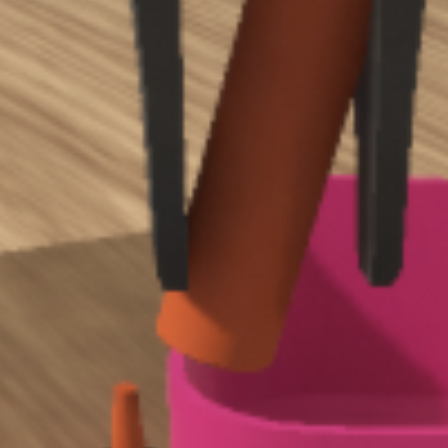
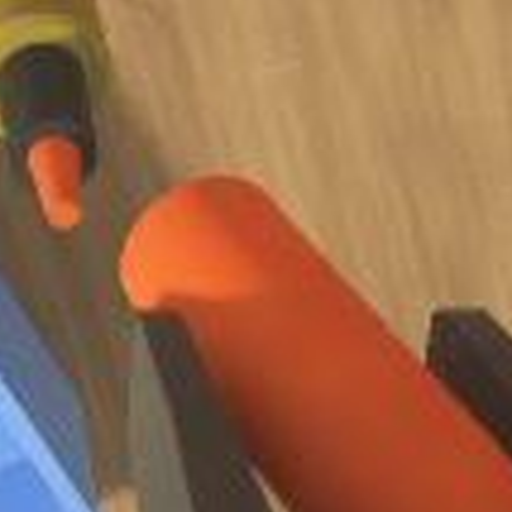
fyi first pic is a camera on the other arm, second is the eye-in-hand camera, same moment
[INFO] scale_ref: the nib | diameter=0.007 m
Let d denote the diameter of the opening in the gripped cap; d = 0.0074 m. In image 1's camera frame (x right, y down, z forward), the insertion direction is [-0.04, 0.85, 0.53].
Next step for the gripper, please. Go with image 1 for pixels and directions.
Swing the gripped cap's back end 16.3° left, pivoting on its leading end. Move the gripped cap 8.4 mm left. Then guide it straight on.

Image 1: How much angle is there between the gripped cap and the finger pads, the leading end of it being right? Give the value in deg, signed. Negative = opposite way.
-16.3
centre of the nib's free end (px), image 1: (125, 387)
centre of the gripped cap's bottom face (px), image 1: (214, 346)
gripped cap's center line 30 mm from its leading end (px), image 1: (306, 26)
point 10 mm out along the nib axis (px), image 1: (119, 285)
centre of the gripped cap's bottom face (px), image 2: (198, 247)
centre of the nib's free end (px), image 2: (64, 215)
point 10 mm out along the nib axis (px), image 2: (80, 300)
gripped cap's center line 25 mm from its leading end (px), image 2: (396, 486)
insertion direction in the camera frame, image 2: [-0.01, -0.54, 0.84]
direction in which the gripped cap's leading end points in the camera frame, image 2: [-0.29, -0.51, 0.81]
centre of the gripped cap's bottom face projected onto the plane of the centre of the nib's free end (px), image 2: (189, 215)
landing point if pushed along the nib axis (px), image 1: (215, 384)
